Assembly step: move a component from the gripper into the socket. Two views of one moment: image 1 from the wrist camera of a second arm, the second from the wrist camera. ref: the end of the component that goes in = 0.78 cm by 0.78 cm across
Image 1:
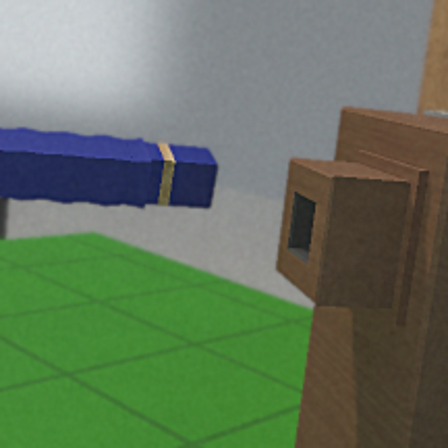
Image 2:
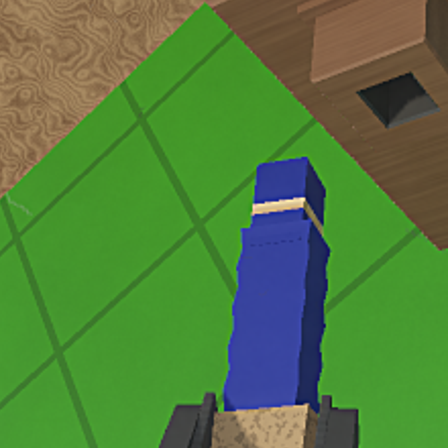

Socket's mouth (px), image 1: (301, 227)
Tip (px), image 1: (210, 178)
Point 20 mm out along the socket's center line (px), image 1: (172, 219)
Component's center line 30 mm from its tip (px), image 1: (23, 163)
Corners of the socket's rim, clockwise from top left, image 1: (295, 194), (314, 205), (307, 261), (288, 247)
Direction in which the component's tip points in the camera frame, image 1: [0.96, 0.07, 0.28]
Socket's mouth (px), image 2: (398, 101)
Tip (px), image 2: (292, 175)
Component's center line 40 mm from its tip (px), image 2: (269, 424)
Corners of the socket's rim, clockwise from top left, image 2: (359, 92), (410, 74), (437, 109), (388, 126)
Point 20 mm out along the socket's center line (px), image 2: (393, 214)
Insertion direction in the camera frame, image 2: [0.03, -0.92, 0.39]
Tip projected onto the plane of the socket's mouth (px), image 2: (297, 115)
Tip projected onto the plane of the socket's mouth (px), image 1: (273, 182)
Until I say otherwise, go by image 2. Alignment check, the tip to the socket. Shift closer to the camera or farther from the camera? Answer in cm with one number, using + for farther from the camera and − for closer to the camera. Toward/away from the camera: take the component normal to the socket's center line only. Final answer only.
-0.52
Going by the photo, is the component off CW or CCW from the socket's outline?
It's off 14° CW.
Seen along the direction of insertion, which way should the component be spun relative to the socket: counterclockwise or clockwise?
It should be spun counterclockwise.
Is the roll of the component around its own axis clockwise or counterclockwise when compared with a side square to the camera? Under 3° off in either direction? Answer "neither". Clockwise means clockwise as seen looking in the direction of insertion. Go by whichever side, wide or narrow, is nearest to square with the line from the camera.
Counterclockwise
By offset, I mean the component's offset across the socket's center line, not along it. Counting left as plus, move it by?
-14.9 mm
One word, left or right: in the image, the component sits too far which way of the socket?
left
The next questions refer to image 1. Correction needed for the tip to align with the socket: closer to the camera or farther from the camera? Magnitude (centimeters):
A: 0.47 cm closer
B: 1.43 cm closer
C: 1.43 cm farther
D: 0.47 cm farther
B
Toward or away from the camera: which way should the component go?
Toward the camera
